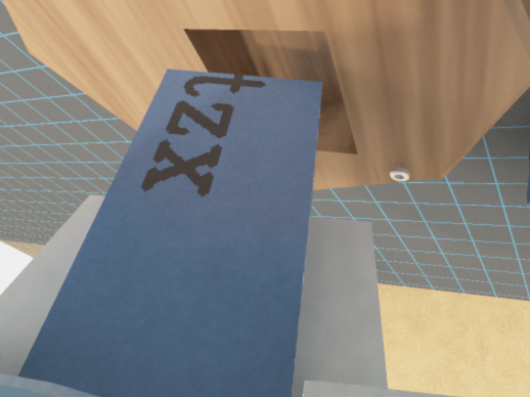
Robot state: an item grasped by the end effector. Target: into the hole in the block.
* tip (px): (247, 154)
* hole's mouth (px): (279, 98)
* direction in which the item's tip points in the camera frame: [0.10, -0.69, 0.72]
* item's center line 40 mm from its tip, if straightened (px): (162, 392)

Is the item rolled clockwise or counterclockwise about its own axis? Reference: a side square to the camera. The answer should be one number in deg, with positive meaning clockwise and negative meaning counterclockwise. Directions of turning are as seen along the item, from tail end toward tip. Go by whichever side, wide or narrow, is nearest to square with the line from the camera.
-11

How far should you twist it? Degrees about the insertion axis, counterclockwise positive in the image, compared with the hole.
+13

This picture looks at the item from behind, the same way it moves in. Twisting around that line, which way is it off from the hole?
Clockwise.

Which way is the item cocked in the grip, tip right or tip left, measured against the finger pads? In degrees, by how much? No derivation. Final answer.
0 degrees

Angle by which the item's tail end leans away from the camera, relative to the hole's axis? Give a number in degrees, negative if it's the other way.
-19

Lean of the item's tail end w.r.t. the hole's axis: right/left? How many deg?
right, 5 degrees

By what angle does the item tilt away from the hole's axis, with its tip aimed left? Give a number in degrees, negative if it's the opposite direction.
+5

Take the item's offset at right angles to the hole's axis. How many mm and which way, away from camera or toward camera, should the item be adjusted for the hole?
1.4 mm toward the camera.

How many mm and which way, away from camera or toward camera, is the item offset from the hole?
1.4 mm away from the camera.

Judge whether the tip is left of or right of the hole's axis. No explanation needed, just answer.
left

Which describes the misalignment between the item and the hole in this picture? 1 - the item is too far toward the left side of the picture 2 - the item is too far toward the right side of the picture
1
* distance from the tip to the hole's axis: 2.5 mm
